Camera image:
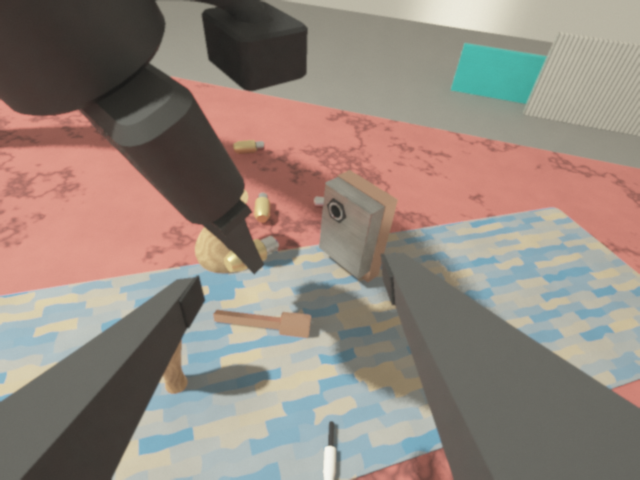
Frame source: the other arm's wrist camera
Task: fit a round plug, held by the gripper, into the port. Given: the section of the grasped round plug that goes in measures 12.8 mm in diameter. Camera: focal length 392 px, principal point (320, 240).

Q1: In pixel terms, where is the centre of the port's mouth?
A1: (335, 211)

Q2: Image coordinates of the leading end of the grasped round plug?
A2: (275, 242)

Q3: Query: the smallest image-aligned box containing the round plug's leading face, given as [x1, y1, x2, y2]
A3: [271, 237, 278, 247]

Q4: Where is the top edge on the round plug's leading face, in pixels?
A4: (272, 237)

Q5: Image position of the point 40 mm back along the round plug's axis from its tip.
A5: (230, 263)

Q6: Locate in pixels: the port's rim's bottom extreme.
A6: (339, 218)

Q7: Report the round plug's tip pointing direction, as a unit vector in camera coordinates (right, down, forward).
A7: [0.74, -0.38, 0.56]

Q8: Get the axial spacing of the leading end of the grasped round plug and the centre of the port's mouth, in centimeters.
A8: 6.7 cm

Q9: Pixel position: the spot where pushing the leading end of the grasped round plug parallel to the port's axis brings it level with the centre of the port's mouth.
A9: (335, 211)
